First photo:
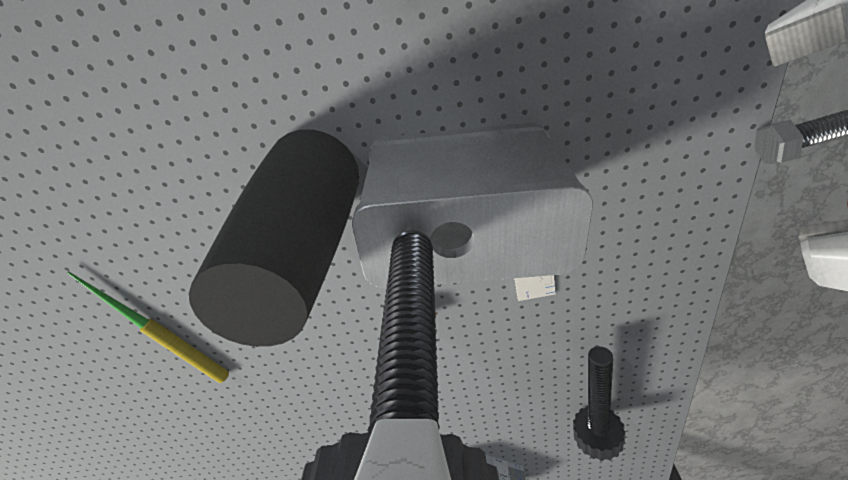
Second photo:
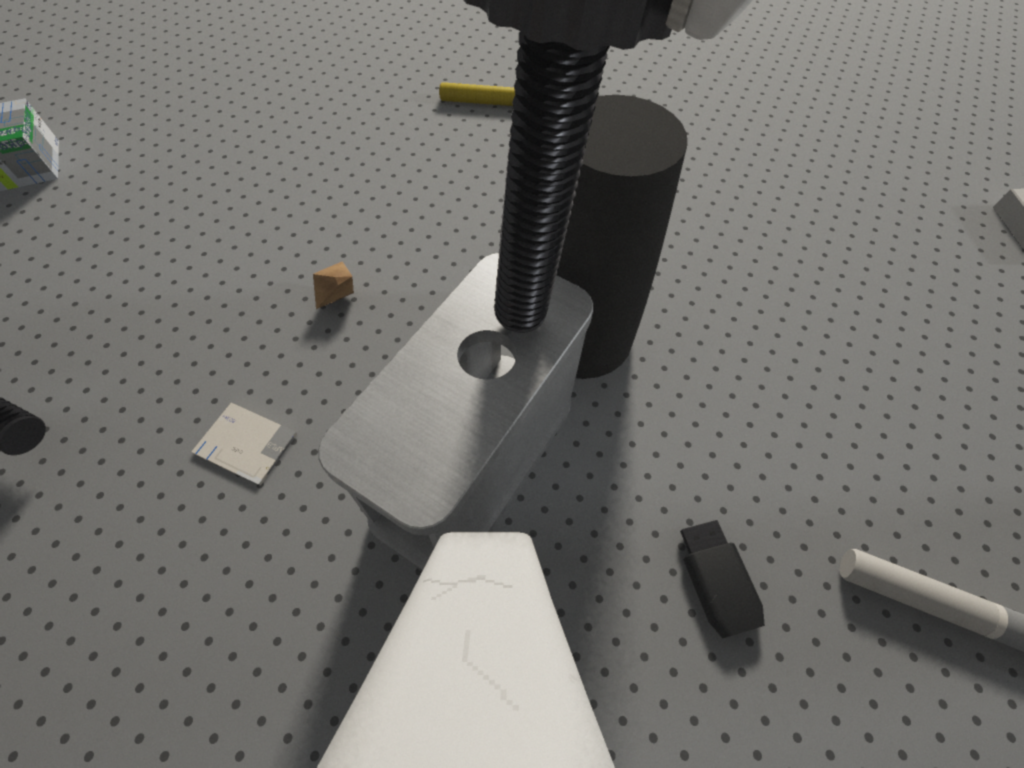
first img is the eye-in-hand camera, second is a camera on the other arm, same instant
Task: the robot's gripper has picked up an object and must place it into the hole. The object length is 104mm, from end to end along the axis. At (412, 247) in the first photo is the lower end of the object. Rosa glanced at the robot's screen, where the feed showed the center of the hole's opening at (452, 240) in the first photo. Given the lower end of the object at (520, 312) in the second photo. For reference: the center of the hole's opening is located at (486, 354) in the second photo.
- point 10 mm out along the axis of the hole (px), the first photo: (453, 256)
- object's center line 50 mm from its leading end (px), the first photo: (407, 342)
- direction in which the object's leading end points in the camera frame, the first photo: [0.00, -0.51, 0.86]
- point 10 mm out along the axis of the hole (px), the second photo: (485, 334)
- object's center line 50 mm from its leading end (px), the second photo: (541, 177)
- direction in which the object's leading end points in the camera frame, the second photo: [-0.08, 0.47, 0.88]
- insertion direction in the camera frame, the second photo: [-0.02, 0.50, 0.86]
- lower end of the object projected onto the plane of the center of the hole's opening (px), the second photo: (519, 321)
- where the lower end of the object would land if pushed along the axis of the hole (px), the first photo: (412, 240)

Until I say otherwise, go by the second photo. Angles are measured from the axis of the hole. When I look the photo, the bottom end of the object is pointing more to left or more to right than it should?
left

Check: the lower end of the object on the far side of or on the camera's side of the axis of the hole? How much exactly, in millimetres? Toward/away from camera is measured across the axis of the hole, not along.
far side, 12.0 mm

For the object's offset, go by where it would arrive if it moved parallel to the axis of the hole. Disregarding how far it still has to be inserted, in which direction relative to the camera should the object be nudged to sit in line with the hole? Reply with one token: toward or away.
toward

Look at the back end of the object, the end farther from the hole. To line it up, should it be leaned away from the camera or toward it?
Away

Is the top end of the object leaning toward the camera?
Yes
